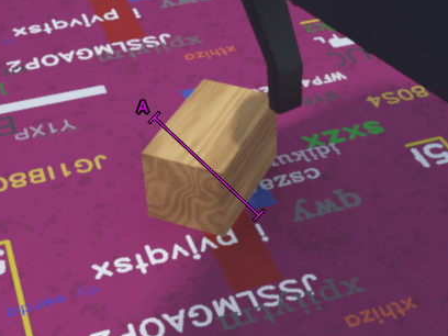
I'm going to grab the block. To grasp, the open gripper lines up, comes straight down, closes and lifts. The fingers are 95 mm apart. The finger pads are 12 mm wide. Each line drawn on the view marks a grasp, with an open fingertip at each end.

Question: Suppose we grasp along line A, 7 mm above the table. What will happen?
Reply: It's held firmly, and lifts cleanly.
